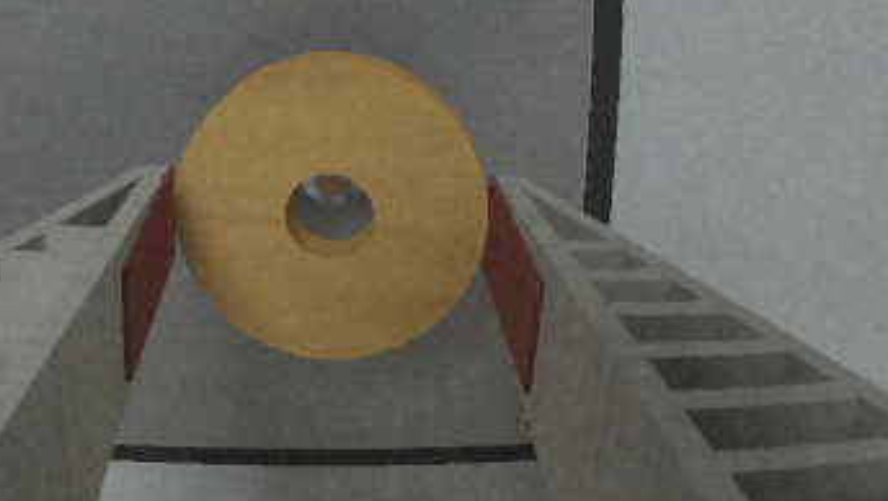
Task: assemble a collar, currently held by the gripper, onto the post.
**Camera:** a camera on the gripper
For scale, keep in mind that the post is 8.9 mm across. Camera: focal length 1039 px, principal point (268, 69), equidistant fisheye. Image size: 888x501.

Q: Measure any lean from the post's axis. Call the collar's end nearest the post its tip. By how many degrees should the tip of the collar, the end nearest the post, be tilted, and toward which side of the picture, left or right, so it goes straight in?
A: 5° to the left
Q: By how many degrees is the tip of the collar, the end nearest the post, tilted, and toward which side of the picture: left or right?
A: 5° to the right
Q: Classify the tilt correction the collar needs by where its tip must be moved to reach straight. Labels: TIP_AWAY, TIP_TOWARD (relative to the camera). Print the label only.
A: TIP_TOWARD
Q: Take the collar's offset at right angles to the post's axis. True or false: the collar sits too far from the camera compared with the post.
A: True
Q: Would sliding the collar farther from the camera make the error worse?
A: Yes
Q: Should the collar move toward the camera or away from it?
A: toward
